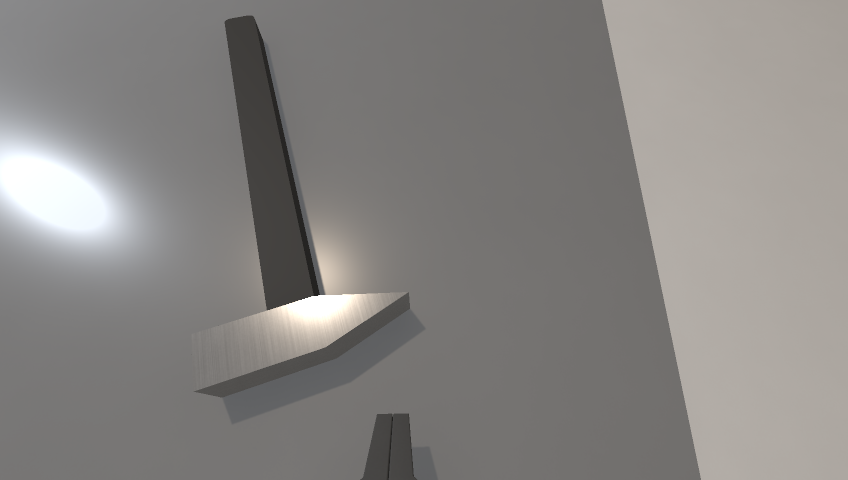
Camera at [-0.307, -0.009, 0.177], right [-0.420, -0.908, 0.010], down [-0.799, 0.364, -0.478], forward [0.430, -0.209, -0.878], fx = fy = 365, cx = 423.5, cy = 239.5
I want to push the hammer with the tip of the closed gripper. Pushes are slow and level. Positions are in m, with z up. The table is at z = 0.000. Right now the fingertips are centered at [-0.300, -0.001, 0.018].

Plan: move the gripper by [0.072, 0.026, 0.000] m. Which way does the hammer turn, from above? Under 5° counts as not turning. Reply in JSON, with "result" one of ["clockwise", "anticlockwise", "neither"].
{"result": "neither"}

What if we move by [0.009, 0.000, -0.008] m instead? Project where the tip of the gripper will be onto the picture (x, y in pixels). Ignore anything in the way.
[386, 407]

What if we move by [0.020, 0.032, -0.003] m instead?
[300, 418]
